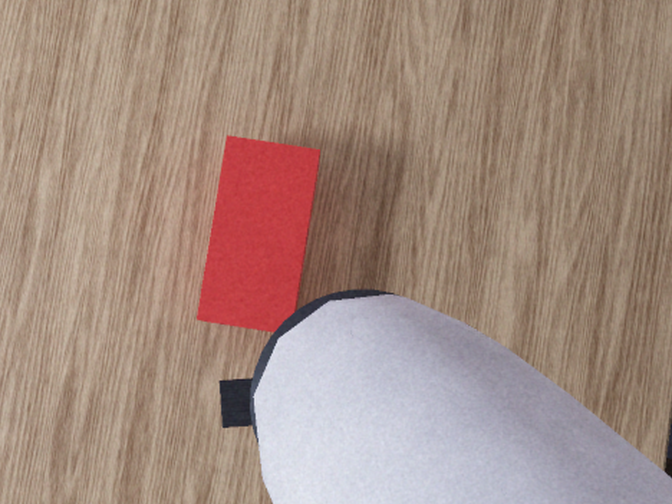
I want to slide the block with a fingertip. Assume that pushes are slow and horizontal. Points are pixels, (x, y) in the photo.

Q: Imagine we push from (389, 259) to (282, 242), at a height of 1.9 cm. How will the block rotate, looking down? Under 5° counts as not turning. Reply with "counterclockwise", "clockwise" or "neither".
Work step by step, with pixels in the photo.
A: In the photo, it goes mostly left.
The center of mass is at (260, 238).
The push's line passes through the center of mass.
Pushing left, through the center of mass, slides it with almost no turn.
Answer: neither
